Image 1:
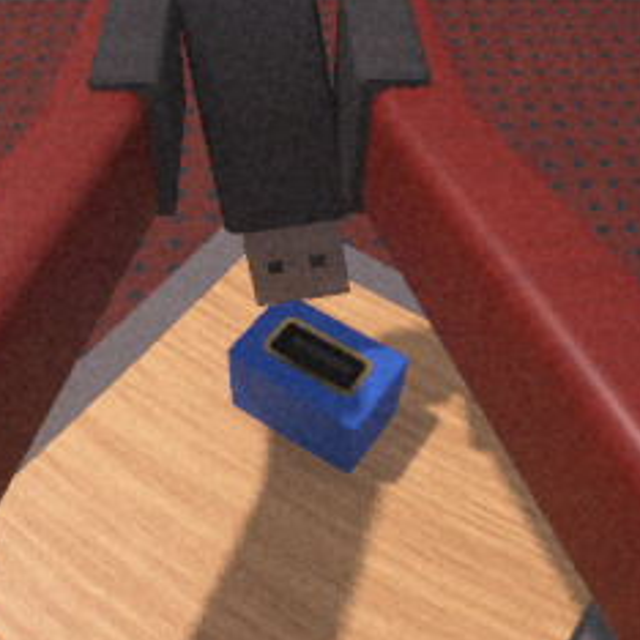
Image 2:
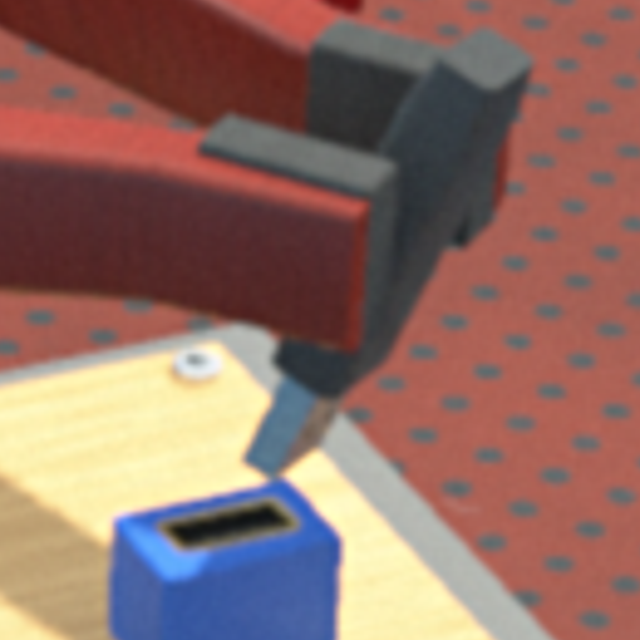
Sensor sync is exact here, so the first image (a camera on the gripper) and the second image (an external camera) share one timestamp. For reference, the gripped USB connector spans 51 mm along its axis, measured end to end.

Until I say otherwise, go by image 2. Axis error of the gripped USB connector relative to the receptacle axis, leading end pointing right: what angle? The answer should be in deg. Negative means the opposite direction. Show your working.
Leading end at x=278, y=455
50 mm back along its center line: x=484, y=64
If it were straight, that would be at x=302, y=25
The difference has a component of 184.0 px right
At about 10.1 px/mm, that's 184.0 / 10.1 = 18.2 mm
Its top leans asin(18.2 / 50) = 21° that way, so its leading end points left
So: -21

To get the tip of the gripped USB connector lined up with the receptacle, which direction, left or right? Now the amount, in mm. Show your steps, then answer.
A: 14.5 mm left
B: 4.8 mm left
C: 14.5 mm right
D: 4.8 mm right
Leading end at x=278, y=455, receptacle at x=228, y=526
Gap along the axis ≈ 8.9 mm
Pushed straight in, it lands at x=274, y=528
Its miss has a component of 46.3 px right
Scale that way ≈ 9.66 px/mm
Offset = 46.3 / 9.66 = 4.8 mm
So: B

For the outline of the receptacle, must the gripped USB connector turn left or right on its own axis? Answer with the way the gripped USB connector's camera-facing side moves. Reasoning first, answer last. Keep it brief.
Across its leading end, its midline runs from x=260, y=443 to x=296, y=467
Matched to the receptacle, that would run from x=269, y=442 to x=287, y=469
So it's rolled about 37° right
So: Left

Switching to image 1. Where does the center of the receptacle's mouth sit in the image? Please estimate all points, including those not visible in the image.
x=318, y=355

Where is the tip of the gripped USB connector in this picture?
x=303, y=291

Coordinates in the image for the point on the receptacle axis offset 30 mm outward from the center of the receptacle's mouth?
x=328, y=205

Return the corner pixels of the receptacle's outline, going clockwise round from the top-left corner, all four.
x=290, y=321, x=368, y=364, x=347, y=392, x=267, y=346

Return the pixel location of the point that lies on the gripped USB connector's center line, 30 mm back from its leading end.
x=262, y=76

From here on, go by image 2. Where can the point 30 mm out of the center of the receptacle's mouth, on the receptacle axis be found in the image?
x=241, y=275

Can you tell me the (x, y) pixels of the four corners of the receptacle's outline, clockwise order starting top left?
x=161, y=525, x=272, y=501, x=294, y=526, x=183, y=551

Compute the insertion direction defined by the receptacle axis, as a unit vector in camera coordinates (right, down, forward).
[-0.09, 0.85, 0.51]

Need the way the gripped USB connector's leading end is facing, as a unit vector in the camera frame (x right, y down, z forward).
[-0.45, 0.78, 0.44]

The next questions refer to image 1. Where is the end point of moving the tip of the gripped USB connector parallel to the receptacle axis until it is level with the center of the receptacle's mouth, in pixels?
x=301, y=330

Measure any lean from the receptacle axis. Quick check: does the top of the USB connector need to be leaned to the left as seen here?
No.

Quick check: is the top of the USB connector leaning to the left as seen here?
Yes.
